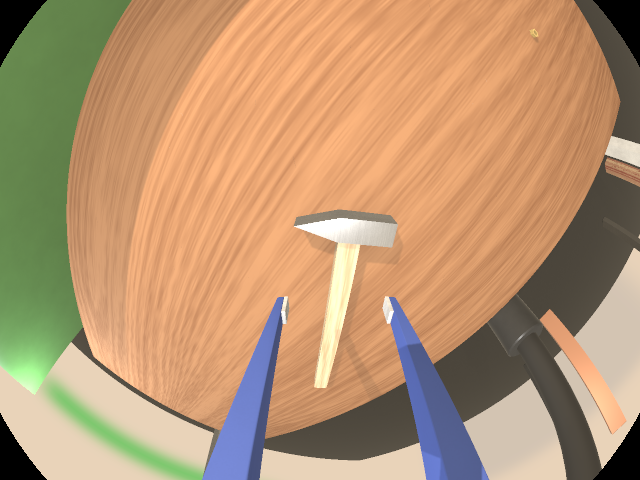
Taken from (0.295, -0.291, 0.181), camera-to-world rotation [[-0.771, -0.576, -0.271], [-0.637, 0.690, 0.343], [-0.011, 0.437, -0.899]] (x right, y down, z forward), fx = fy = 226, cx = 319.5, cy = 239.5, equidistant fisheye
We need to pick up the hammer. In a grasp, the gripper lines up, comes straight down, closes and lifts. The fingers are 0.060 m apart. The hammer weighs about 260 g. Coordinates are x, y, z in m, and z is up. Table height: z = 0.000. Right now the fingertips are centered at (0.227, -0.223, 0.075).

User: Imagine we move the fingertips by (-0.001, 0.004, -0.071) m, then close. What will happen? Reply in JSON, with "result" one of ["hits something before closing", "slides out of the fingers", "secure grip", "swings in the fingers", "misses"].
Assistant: {"result": "secure grip"}
